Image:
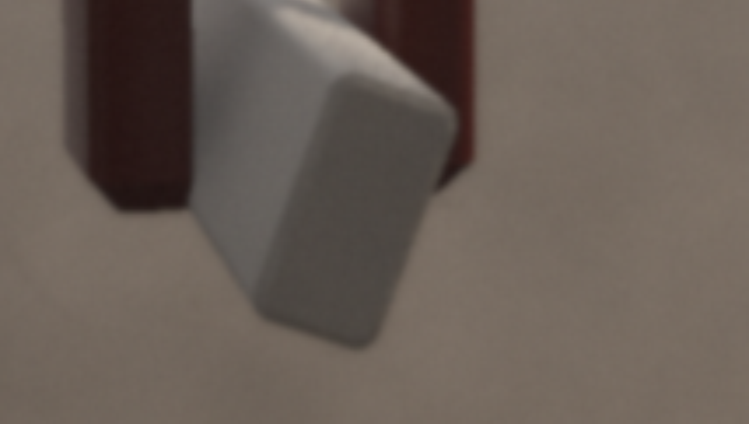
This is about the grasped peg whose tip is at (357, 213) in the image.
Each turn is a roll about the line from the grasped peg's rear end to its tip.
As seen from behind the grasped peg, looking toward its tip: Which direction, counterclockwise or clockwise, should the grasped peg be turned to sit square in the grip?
clockwise
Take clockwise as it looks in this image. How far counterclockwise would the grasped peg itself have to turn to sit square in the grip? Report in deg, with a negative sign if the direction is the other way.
22
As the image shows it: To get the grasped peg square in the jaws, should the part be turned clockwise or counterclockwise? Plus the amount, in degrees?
22° counterclockwise
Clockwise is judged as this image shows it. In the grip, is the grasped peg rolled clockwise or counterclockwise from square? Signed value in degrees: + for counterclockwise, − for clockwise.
-22
